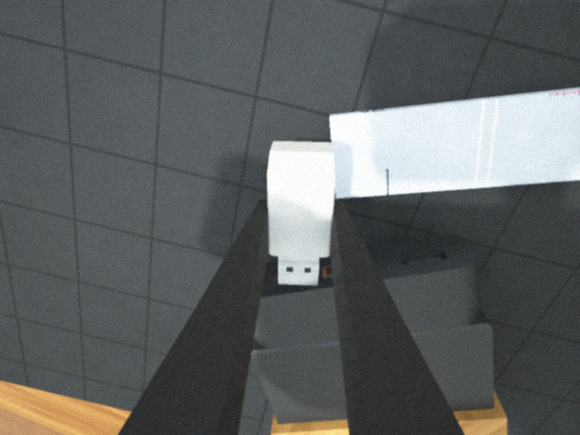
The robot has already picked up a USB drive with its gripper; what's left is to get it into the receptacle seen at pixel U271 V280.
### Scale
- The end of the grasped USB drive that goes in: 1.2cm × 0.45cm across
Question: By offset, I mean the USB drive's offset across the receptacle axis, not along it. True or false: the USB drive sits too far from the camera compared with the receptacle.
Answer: False
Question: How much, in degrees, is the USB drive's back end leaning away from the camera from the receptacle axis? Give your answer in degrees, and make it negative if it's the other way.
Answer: -6
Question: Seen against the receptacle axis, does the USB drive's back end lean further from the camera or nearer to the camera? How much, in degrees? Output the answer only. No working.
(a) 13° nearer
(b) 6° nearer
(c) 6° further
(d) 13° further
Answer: b
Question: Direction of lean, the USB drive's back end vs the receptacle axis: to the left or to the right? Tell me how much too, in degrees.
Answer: right, 14°
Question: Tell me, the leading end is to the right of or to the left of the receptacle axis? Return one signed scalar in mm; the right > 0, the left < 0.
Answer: 8
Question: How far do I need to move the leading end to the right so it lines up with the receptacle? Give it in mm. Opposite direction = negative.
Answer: -8
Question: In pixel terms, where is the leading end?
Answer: (298, 280)
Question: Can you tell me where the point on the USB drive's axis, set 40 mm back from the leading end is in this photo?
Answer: (302, 154)
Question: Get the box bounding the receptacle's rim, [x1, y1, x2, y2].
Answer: [251, 273, 290, 288]
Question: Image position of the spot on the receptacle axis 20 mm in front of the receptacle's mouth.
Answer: (253, 227)
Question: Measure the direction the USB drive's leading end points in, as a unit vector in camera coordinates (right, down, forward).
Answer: [-0.01, 0.89, 0.46]
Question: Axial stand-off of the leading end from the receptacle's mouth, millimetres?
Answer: 2 mm
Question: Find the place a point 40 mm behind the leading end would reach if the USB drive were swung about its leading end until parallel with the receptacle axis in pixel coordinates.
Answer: (262, 157)
